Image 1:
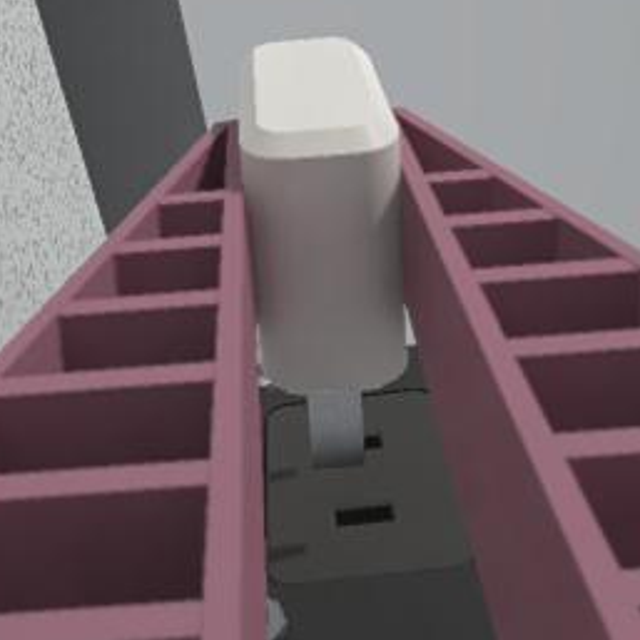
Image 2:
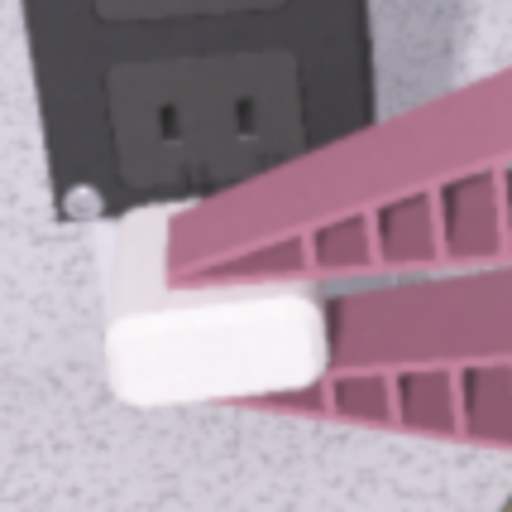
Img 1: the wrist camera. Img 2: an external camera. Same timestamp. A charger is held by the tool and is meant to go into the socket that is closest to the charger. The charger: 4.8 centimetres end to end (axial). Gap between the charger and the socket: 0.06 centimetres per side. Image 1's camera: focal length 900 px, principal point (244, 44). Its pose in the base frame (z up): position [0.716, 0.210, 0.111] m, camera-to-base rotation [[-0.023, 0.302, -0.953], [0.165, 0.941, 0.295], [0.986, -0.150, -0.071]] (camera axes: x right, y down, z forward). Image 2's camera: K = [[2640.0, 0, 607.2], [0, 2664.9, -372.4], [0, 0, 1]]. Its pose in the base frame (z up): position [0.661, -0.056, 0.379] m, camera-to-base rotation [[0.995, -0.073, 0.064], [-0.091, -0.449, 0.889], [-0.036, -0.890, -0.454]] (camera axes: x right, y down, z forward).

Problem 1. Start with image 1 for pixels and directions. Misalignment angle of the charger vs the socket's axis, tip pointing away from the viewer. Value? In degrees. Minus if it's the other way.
1

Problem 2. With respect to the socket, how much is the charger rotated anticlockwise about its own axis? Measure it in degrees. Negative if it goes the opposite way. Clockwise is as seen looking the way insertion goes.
2

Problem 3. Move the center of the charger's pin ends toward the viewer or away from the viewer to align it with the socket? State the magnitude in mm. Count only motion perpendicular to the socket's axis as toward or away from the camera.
away, 3.0 mm
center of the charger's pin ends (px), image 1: (333, 427)
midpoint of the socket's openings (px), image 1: (358, 476)
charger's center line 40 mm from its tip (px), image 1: (314, 146)
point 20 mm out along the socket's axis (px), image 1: (338, 352)
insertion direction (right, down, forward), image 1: [0.16, 0.94, 0.29]
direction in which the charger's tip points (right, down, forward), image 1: [0.09, 0.94, 0.32]
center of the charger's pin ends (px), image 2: (225, 172)
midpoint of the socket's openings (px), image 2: (207, 121)
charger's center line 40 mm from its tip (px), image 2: (217, 325)
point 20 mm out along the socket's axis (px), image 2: (202, 199)
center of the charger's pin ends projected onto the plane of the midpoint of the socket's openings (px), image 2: (227, 130)
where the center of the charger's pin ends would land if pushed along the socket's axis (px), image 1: (344, 495)
